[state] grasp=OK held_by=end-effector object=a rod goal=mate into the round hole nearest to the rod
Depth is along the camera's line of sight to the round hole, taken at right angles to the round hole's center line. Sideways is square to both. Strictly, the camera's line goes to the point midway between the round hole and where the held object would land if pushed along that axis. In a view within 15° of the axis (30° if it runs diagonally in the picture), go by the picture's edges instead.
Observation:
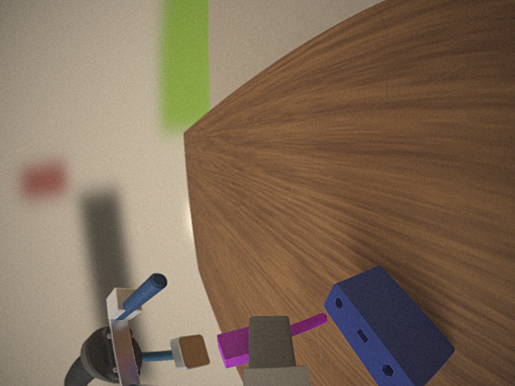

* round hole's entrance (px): [338, 302]
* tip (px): [325, 317]
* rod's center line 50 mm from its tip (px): [238, 347]
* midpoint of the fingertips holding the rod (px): [268, 331]
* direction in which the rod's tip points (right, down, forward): [0.93, -0.12, 0.34]
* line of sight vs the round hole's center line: 56.3°
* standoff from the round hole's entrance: 14 mm
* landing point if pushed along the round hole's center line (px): [344, 308]
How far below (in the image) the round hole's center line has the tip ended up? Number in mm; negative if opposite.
5
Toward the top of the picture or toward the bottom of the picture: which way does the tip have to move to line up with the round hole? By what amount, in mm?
up, 5 mm
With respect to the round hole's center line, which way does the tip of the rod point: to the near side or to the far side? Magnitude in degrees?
0.0°
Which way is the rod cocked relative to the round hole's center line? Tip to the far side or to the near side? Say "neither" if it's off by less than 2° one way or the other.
neither
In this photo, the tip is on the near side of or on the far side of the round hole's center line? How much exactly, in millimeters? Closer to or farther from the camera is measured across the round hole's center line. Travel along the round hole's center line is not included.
near side, 3 mm
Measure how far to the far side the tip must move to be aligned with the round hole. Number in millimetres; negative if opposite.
3
